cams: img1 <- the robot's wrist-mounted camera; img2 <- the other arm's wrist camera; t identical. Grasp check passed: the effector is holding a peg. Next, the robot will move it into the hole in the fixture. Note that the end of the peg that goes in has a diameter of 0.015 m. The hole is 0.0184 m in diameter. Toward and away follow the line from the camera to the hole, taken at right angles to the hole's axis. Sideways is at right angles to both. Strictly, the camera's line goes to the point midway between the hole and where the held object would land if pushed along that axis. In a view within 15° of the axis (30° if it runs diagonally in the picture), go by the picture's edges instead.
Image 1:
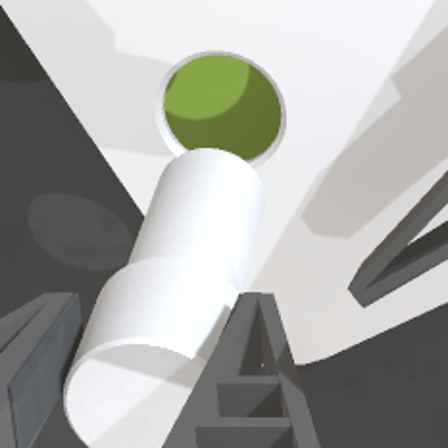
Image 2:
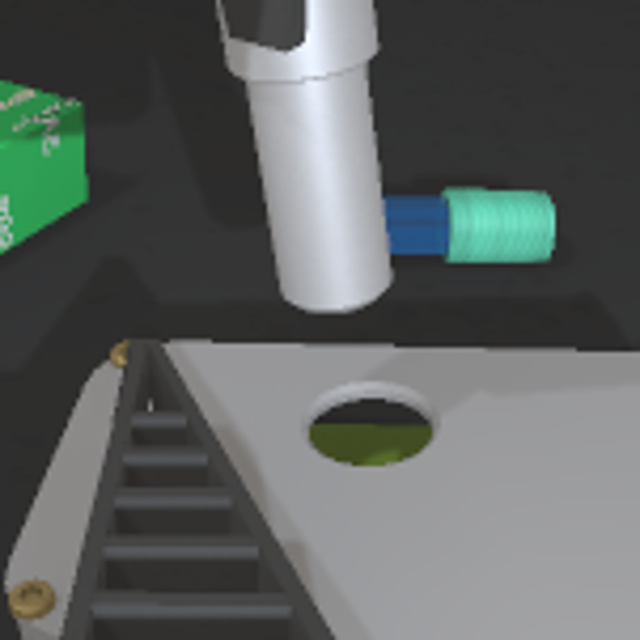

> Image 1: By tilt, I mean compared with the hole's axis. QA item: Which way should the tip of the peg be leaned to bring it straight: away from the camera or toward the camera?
The tip should be leaned 4.6° away from the camera.
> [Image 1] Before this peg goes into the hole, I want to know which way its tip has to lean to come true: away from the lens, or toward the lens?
Away from the lens
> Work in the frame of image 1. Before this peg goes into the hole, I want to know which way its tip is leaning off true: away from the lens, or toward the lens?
Toward the lens
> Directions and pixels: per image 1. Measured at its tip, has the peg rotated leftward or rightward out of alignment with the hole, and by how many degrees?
Leftward, 3.0°
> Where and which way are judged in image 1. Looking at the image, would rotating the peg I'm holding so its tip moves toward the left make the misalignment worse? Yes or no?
Yes
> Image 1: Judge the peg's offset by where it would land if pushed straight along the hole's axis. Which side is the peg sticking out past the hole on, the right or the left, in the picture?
right
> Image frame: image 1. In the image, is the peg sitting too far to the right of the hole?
Yes
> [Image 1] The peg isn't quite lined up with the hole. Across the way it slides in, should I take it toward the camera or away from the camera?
toward
